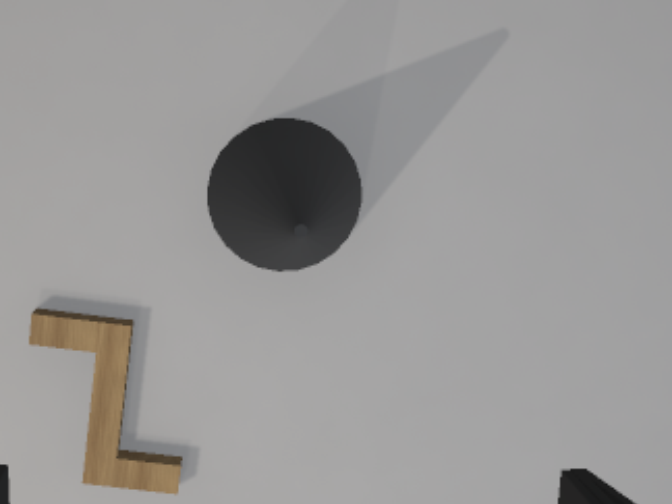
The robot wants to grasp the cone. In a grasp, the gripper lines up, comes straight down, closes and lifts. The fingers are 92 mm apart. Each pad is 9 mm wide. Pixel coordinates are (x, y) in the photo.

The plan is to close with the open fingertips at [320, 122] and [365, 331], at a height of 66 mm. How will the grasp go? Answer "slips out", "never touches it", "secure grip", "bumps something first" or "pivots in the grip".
never touches it
